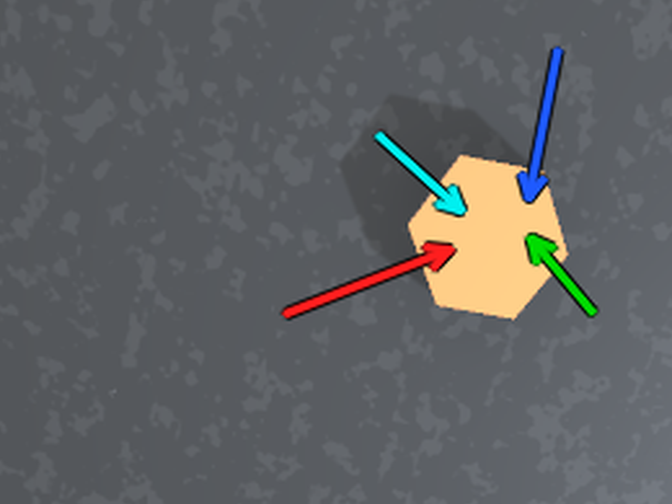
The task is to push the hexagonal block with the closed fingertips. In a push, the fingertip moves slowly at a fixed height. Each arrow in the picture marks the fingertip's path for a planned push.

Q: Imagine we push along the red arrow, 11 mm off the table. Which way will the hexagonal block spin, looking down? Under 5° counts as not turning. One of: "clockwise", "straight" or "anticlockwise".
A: straight
